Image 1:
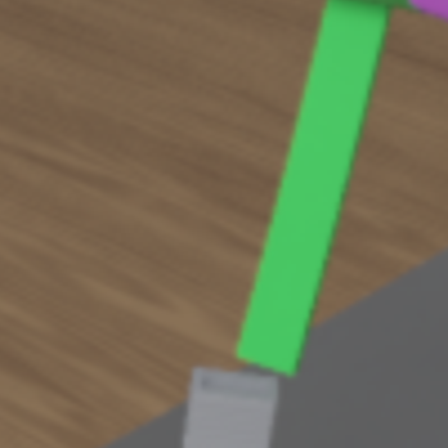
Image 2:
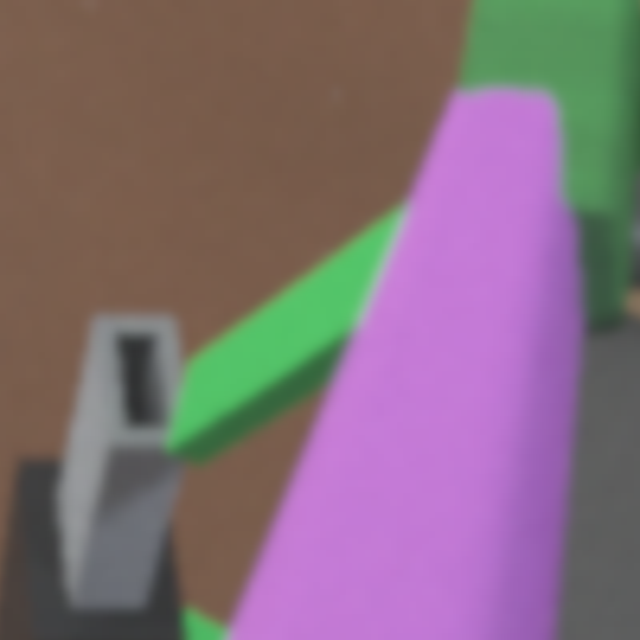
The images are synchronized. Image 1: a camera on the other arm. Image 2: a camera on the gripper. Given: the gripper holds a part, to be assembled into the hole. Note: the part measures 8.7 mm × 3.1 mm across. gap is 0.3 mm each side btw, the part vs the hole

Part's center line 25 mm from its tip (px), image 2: [359, 301]
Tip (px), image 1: [267, 364]
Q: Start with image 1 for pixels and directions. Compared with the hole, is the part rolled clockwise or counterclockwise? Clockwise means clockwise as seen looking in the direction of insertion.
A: Clockwise
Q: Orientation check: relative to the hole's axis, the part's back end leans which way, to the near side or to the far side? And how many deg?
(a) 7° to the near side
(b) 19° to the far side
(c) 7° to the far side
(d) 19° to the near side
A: b
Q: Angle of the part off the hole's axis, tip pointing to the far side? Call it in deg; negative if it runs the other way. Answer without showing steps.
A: -19
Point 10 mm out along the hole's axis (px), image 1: [242, 323]
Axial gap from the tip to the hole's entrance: 1.9 mm
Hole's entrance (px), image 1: [234, 384]
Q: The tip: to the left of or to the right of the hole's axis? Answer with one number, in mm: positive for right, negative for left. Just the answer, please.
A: 4.2
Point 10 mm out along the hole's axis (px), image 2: [157, 317]
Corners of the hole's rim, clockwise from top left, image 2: [114, 331], [158, 332], [171, 429], [125, 428]
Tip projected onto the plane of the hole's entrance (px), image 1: [265, 375]
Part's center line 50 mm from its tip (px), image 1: [356, 22]
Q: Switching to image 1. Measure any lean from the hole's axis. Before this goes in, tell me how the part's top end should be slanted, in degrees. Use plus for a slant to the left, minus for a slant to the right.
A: +8°
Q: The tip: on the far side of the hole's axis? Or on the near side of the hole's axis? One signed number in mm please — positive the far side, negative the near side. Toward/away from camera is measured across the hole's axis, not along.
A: 3.6
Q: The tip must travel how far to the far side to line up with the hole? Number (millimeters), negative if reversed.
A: -3.6
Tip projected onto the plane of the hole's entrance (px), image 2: [191, 425]
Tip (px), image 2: [194, 414]
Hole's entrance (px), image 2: [142, 379]
